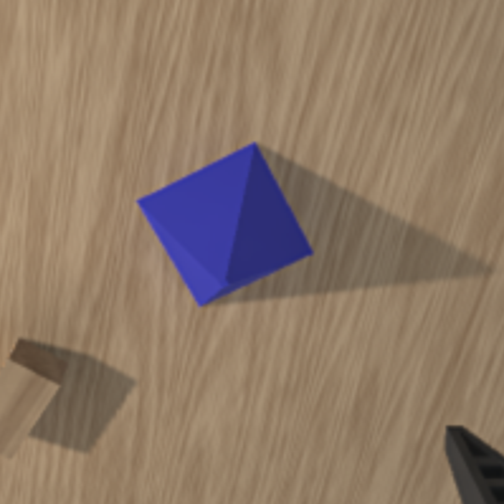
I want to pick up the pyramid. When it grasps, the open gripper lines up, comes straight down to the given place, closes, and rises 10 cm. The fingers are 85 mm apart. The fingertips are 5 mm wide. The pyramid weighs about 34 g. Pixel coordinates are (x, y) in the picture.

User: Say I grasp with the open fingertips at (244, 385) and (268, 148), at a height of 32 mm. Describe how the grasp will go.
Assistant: It slips out as the fingers close.
